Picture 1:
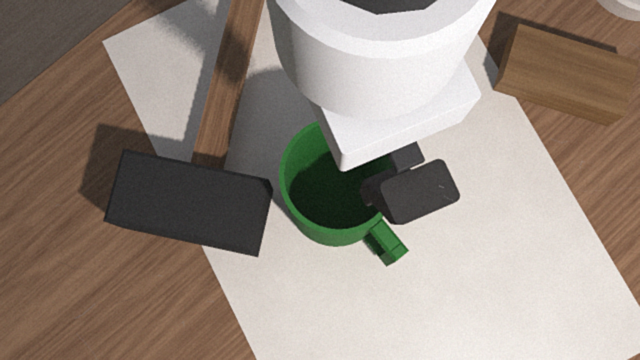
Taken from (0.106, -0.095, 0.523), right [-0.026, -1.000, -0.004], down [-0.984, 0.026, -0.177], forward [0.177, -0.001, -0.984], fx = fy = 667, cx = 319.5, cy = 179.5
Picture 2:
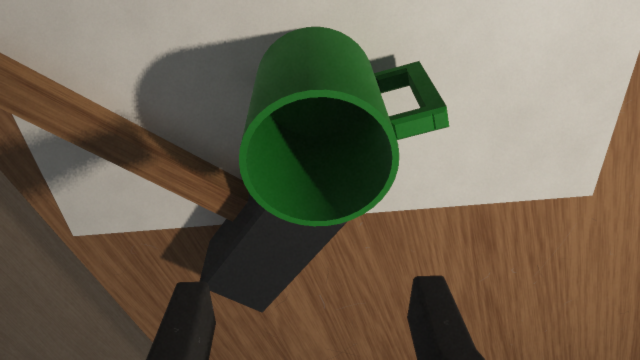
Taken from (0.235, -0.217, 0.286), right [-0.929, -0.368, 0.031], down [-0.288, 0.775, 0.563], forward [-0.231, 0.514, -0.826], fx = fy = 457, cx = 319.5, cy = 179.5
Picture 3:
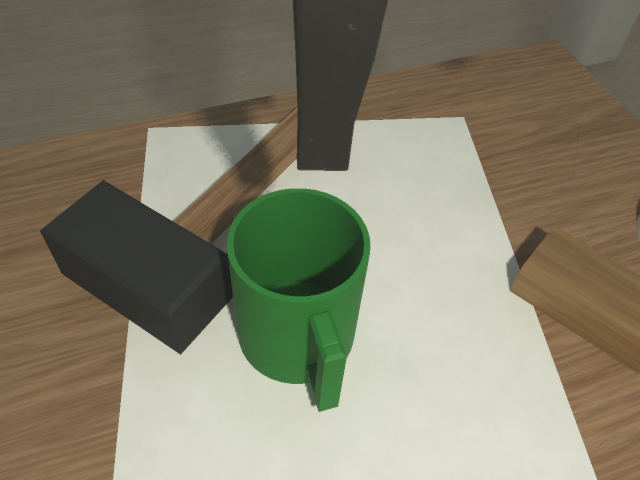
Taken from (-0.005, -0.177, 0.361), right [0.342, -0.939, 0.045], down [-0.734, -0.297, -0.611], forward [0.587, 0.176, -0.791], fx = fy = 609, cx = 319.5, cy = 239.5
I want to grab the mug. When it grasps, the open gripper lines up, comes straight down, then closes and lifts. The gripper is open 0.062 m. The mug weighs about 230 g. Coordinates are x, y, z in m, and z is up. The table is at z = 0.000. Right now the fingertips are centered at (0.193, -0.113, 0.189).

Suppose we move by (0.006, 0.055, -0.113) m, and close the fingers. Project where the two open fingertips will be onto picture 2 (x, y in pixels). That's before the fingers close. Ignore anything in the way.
(211, 207) and (318, 205)

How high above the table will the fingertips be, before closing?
0.076 m

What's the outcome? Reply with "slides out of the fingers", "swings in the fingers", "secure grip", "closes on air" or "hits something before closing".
hits something before closing

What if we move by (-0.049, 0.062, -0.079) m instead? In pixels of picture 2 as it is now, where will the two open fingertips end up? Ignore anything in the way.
(296, 282) and (408, 279)

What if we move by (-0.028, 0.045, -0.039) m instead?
(263, 313) and (401, 309)
